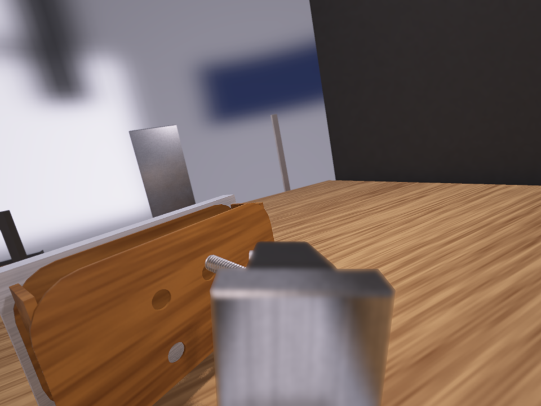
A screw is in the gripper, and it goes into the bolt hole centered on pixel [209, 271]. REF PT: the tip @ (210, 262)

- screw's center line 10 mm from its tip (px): (224, 268)
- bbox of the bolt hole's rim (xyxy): [202, 263, 216, 280]
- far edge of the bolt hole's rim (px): (215, 272)
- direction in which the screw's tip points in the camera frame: [-0.79, -0.15, 0.60]
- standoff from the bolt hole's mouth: 12 mm
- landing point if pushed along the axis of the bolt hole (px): (196, 259)
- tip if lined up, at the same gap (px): (223, 274)
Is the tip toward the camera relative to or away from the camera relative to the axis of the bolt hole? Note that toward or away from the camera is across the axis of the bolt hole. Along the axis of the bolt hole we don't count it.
toward
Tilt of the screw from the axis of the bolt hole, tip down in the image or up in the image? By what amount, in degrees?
up, 9°
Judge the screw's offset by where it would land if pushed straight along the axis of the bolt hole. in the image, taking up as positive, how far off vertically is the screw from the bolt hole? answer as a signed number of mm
+5 mm
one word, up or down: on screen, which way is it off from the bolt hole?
up
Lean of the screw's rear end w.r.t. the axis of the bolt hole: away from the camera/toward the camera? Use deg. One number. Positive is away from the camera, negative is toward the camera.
5
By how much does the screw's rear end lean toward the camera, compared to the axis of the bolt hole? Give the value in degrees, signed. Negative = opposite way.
-5
